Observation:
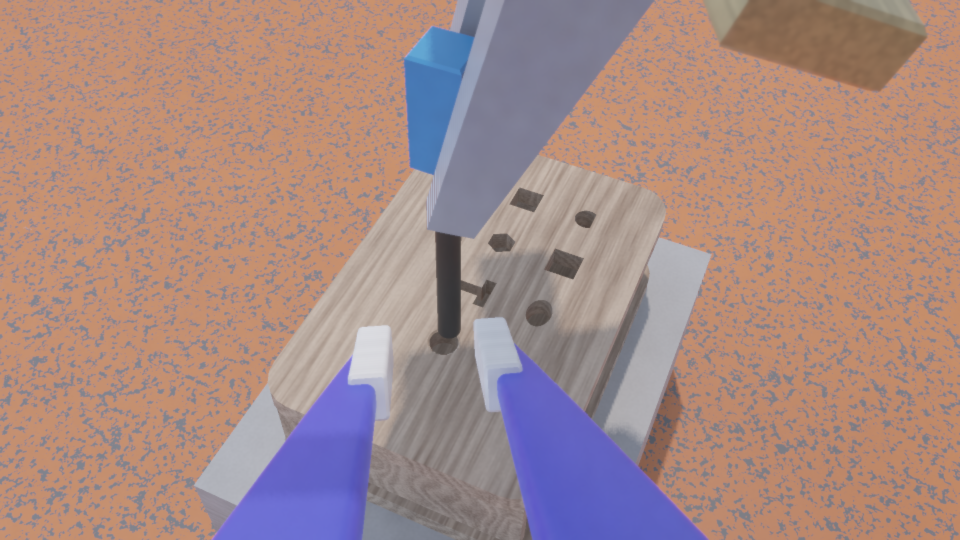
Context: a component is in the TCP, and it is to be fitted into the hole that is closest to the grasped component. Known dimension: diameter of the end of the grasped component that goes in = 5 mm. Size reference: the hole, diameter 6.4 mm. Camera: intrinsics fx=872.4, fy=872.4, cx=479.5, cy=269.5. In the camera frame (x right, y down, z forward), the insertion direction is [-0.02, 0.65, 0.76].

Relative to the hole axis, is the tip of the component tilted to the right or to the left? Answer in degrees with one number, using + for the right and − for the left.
0
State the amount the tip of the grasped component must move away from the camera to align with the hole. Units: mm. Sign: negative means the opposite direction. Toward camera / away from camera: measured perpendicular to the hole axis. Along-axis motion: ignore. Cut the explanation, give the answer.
-0.7
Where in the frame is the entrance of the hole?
(443, 341)
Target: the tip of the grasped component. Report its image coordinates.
(449, 330)
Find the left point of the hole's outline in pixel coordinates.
(429, 341)
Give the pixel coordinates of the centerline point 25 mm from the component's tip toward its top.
(448, 253)
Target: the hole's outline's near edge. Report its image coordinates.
(444, 353)
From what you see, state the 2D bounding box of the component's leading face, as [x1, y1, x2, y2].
[440, 323, 458, 337]
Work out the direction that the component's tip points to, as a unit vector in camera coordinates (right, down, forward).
[-0.02, 0.66, 0.76]
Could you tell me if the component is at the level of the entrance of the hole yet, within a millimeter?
No
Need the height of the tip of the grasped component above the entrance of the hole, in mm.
2.9
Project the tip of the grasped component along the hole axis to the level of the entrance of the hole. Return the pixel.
(449, 338)
